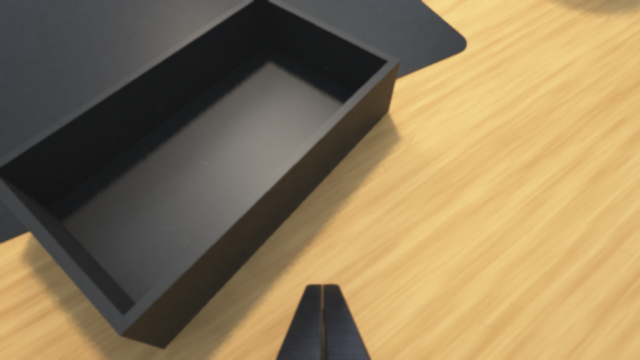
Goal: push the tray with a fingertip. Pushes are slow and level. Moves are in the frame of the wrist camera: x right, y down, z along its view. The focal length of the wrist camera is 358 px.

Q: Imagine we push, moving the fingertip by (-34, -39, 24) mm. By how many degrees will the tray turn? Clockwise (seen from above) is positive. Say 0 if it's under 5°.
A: 0
